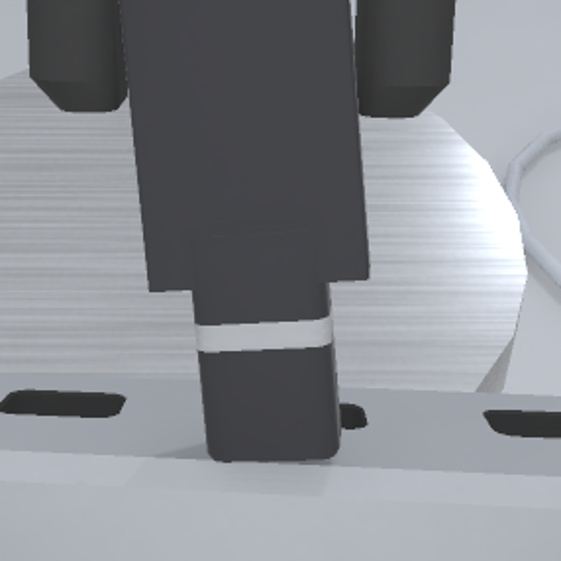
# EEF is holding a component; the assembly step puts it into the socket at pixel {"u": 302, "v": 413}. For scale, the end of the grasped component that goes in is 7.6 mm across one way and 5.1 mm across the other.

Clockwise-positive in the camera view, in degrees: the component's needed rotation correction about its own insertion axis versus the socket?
-4.8°

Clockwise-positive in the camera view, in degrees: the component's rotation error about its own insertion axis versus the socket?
4.8°

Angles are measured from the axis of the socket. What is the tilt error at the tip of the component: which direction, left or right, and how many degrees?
Right, 6.2°

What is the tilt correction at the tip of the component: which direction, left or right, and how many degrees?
Left, 6.2°

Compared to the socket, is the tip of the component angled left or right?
Right.

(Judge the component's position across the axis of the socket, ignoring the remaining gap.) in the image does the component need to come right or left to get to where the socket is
right

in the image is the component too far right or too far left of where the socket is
too far left

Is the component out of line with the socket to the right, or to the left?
left

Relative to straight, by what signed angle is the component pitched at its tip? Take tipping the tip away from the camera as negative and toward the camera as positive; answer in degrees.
-2.1°

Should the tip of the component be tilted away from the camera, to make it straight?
No

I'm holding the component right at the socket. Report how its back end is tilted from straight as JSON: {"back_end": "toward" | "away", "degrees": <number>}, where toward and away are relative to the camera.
{"back_end": "toward", "degrees": 2.1}

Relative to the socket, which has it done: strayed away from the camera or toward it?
toward
